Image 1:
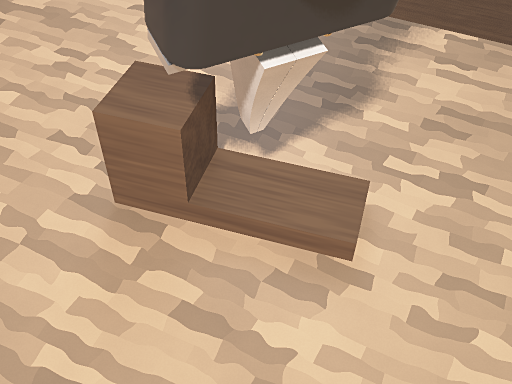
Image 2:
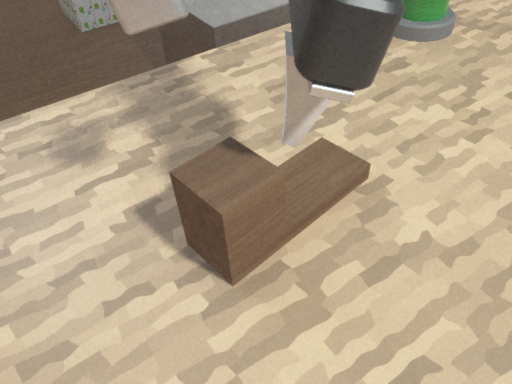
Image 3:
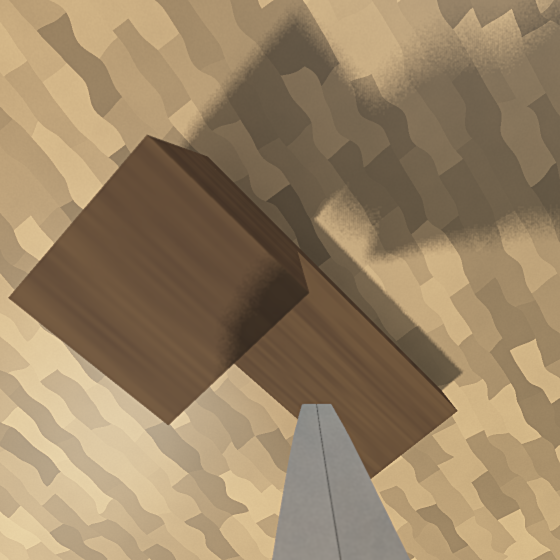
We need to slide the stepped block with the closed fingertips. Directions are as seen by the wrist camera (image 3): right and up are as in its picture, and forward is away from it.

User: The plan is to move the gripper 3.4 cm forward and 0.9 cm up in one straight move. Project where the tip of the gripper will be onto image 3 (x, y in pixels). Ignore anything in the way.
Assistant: (306, 358)

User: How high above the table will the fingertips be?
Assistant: 2.7 cm

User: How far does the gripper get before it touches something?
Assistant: All the way

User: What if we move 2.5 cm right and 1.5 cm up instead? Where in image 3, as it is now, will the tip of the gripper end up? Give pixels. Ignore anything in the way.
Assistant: (401, 365)

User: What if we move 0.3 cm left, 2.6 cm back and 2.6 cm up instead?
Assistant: (313, 340)

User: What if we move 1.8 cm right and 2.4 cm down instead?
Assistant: (376, 496)

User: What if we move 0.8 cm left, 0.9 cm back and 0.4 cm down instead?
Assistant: (290, 441)
